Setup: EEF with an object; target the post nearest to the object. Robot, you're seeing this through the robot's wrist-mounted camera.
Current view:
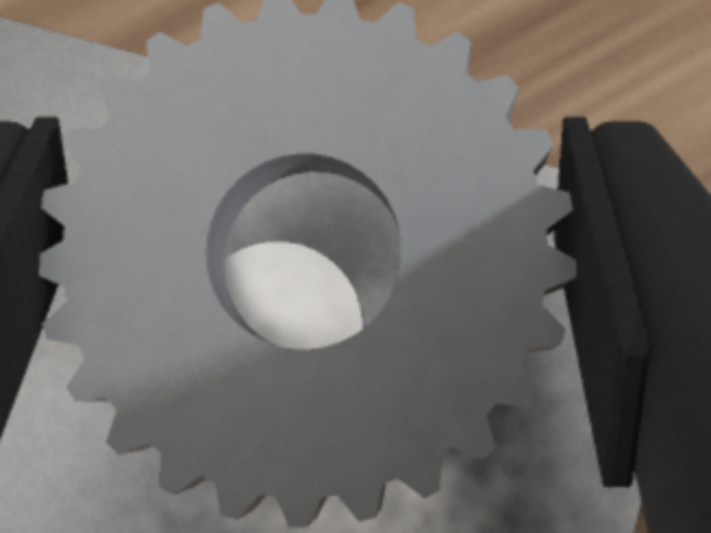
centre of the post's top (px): [276, 327]
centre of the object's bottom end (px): [314, 261]
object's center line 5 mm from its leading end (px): [307, 254]
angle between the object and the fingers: 39.6 deg
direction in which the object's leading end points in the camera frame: [0.04, 0.13, 0.99]
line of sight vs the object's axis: 8.3 deg
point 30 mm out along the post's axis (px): [218, 295]
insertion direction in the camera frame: [0.02, 0.13, 0.99]

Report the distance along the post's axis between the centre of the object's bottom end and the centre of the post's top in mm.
Hard to tell when looking along the axis: probably 0 to 5 mm. A side view would settle it.
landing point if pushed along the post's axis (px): [315, 262]

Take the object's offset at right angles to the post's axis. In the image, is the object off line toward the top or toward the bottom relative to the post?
Toward the top

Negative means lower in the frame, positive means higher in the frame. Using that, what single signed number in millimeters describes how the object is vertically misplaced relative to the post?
+4.9 mm

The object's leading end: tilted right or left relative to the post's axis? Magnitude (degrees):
right, 1.6 deg
